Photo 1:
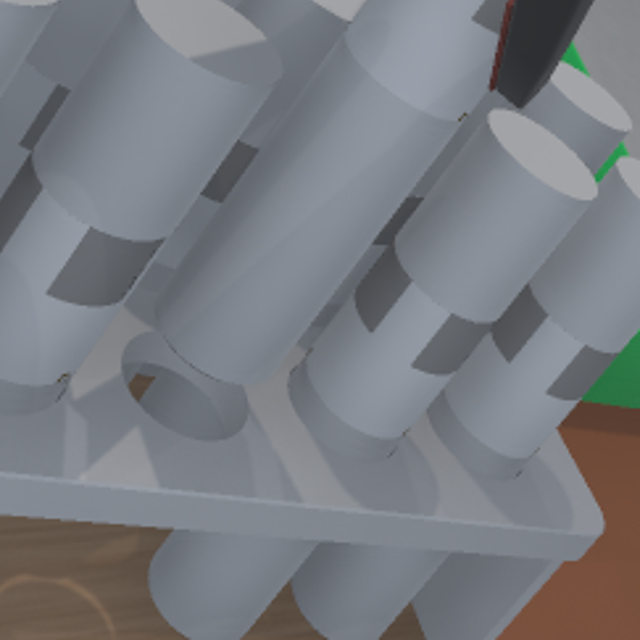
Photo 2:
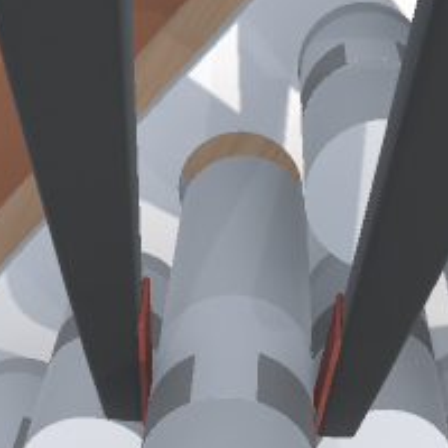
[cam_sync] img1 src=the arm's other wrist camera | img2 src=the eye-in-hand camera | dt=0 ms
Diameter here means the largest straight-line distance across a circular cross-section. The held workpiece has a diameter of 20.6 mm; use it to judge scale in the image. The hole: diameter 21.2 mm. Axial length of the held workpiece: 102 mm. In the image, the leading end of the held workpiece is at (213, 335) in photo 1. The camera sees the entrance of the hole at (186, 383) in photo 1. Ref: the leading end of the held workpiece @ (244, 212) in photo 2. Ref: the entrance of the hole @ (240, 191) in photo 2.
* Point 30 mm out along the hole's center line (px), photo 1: (294, 236)
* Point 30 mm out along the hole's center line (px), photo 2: (235, 265)
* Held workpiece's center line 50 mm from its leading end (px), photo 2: (234, 361)
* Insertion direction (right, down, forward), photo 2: [0.00, -0.50, 0.87]
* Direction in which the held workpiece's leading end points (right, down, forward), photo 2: [0.00, -0.51, 0.86]
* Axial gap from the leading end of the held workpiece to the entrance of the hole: 9.2 mm
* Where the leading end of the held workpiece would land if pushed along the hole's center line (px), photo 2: (246, 191)
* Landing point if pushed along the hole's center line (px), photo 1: (181, 379)
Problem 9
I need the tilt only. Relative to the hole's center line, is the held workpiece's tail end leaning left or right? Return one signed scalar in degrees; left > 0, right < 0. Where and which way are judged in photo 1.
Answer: 0
